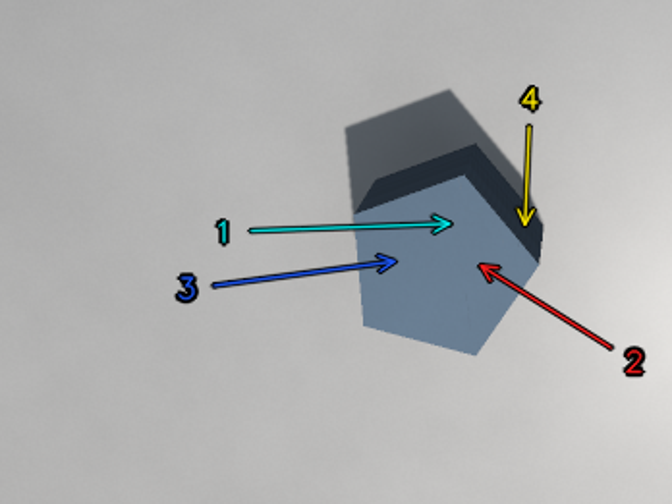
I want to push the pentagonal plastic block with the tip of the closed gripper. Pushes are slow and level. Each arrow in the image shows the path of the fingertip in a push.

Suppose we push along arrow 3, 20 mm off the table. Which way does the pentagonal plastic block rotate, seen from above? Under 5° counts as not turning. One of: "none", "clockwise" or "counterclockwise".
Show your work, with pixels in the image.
The push goes from [213, 285] to [394, 261].
In the image, it goes mostly right.
The center of mass is at [446, 247]. Projected to the push's height, it's at [443, 255].
The push's line passes through the center of mass.
Pushing right, through the center of mass, slides it with almost no turn.
Answer: none
